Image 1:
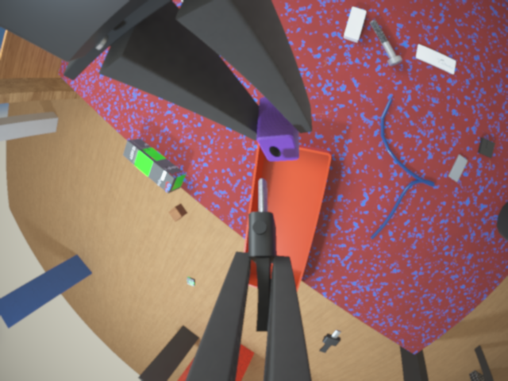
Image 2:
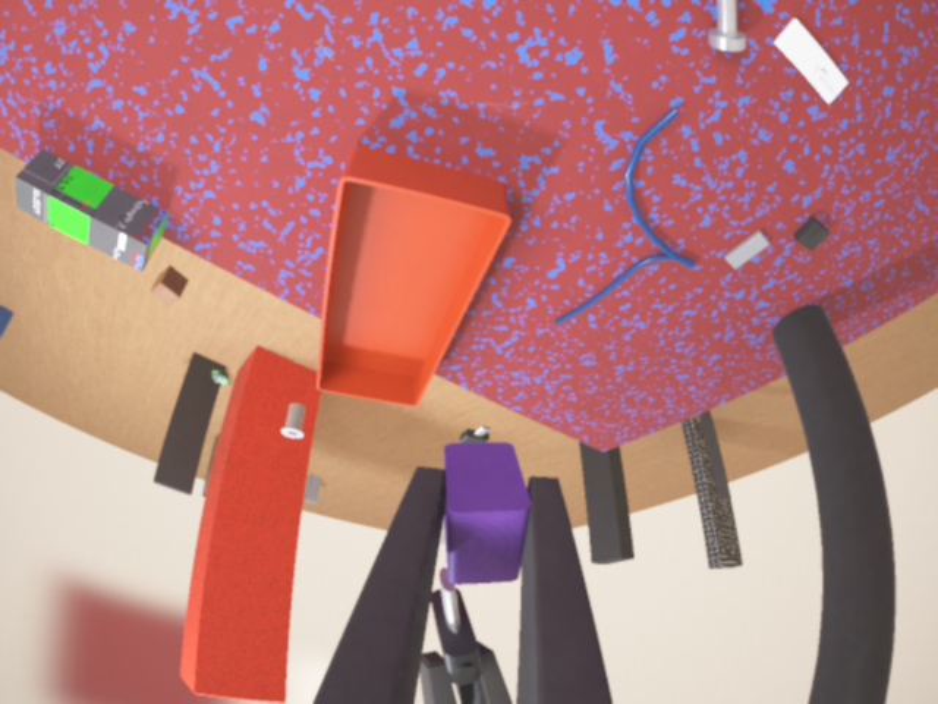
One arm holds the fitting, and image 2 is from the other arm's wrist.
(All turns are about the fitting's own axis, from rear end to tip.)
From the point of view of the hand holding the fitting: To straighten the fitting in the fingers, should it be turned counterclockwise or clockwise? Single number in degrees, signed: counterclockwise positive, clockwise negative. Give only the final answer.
-7

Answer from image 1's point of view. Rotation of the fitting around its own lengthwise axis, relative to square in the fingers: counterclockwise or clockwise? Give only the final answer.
Counterclockwise

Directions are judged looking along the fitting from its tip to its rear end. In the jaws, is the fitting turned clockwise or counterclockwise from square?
Clockwise
